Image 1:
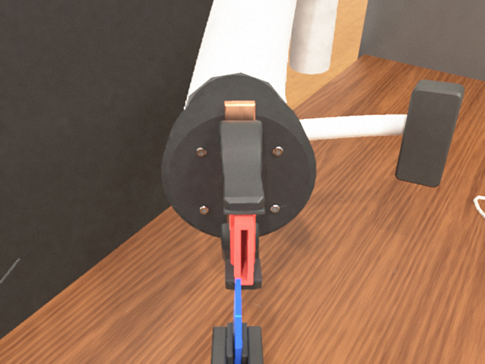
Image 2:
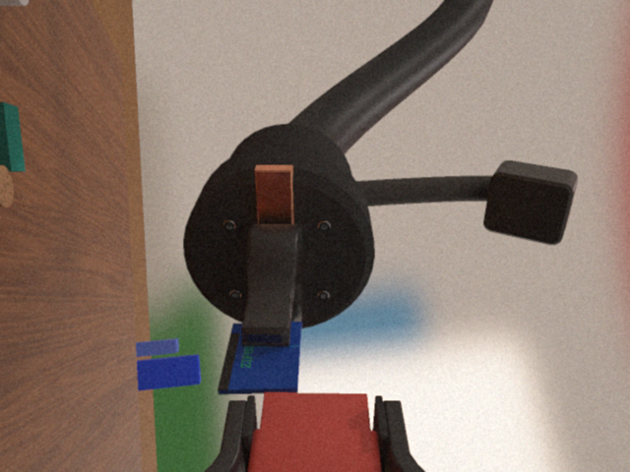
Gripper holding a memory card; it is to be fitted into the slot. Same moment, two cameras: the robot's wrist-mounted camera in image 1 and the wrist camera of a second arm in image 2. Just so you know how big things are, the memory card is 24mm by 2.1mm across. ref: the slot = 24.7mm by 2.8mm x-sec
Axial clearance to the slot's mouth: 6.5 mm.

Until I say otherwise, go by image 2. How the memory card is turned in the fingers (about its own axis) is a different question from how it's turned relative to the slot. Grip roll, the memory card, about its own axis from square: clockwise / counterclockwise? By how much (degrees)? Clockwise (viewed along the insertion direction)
Clockwise, 3°
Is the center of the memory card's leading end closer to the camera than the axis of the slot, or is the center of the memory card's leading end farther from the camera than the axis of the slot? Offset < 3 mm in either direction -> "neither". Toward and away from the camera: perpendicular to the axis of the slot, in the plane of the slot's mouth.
Farther
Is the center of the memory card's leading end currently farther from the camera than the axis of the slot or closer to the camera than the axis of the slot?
Farther
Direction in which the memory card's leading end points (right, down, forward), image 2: [-0.01, 0.49, -0.87]
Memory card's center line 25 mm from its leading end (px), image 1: [237, 355]
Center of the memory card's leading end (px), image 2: [257, 391]
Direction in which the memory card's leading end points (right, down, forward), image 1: [-0.02, -0.47, 0.88]
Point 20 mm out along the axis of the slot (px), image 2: [316, 353]
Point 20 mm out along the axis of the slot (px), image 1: [246, 292]
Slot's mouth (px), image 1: [244, 256]
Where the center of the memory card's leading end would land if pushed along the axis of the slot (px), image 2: [255, 409]
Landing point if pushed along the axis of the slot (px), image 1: [236, 290]
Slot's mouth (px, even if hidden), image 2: [315, 402]
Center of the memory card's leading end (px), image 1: [236, 301]
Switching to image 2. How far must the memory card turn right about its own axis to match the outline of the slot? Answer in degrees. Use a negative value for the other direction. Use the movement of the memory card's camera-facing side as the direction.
3
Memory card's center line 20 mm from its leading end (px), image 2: [264, 347]
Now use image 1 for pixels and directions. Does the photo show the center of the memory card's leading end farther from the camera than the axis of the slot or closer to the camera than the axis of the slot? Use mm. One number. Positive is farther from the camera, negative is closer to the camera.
17.3
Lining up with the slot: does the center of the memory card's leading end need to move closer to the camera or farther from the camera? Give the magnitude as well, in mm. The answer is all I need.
Closer, 17.3 mm
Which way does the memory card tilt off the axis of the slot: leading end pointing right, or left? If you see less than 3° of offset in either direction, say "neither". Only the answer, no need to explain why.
neither
